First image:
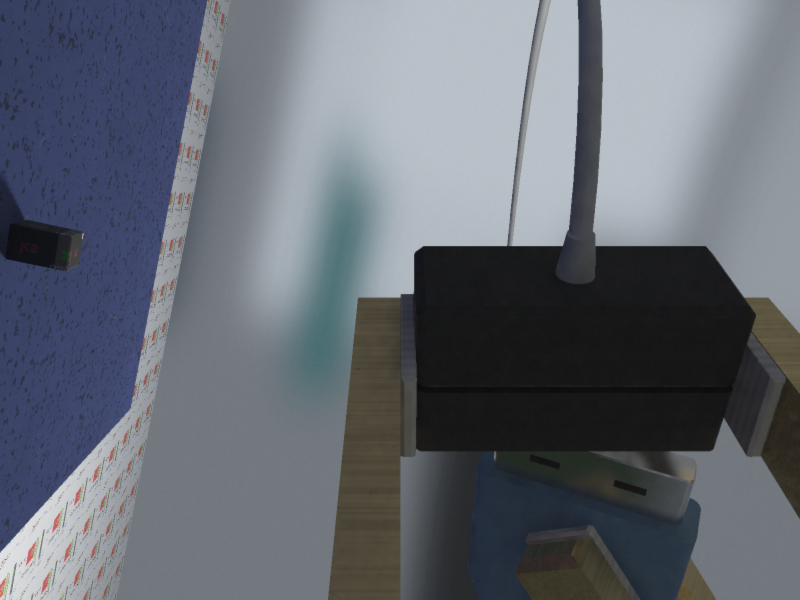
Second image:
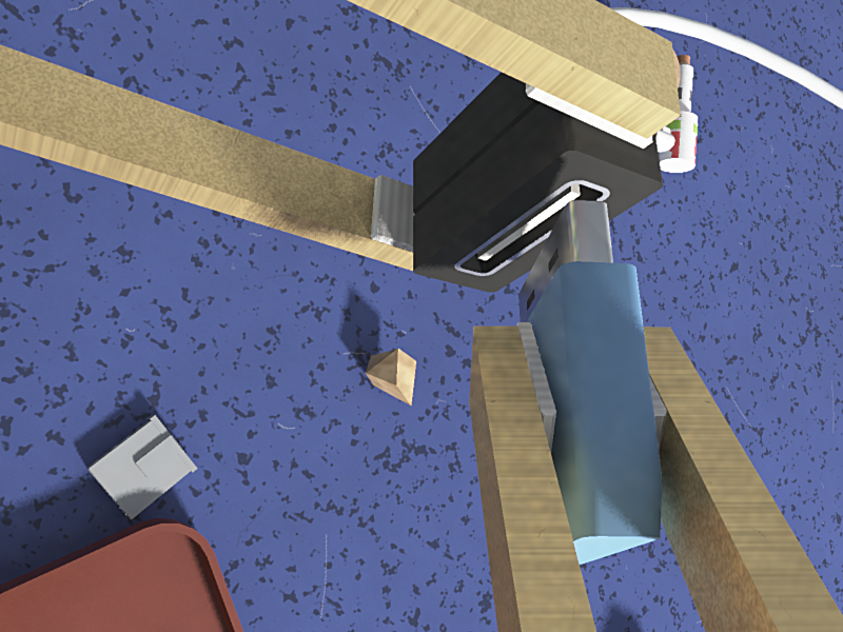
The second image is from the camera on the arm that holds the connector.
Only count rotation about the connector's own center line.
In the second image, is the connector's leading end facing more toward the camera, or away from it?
away

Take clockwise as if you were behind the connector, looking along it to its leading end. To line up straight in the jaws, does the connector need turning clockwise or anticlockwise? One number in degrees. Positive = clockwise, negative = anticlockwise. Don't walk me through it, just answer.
-4

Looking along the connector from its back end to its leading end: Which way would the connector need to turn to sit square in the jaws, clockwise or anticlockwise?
anticlockwise

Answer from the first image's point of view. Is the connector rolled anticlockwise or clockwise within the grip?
anticlockwise

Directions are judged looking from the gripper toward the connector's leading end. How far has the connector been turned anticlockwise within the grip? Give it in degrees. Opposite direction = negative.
-4
